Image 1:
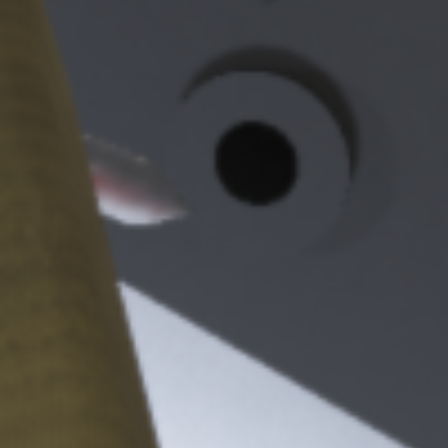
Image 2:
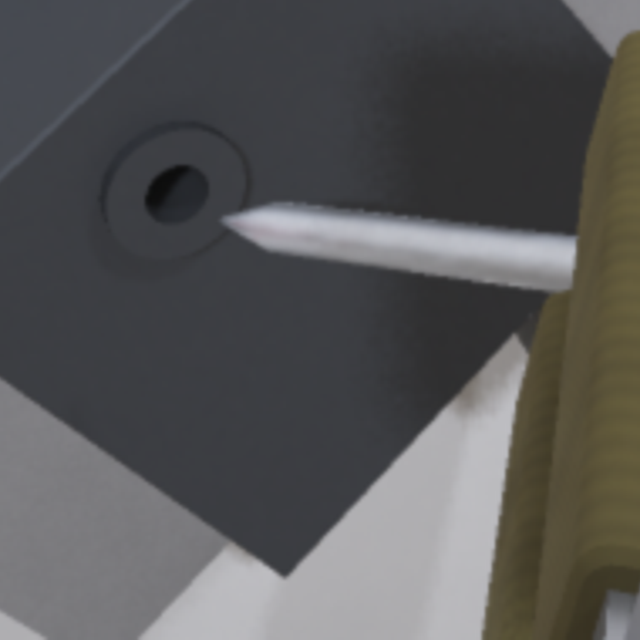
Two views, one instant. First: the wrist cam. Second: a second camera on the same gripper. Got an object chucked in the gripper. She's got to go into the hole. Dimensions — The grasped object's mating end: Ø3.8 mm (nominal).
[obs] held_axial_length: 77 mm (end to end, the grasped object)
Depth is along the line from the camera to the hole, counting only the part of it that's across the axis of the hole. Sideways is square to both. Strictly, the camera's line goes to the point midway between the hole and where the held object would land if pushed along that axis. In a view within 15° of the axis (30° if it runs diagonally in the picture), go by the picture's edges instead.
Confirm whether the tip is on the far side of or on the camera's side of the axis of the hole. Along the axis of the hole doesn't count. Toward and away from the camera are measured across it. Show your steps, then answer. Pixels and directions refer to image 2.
Tip at (224, 220), hole at (177, 194)
Gap along the axis ≈ 11.7 mm
Pushed straight in, it lands at (179, 158)
Its miss has a component of 28.5 px towards the camera
Scale that way ≈ 10.25 px/mm
Offset = 28.5 / 10.25 = 2.8 mm
Final answer: camera's side
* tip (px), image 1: (186, 210)
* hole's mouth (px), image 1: (256, 163)
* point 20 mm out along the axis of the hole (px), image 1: (224, 221)
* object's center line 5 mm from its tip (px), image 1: (144, 194)
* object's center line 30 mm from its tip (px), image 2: (534, 260)
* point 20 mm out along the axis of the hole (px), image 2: (256, 310)
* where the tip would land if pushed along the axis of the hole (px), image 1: (207, 177)
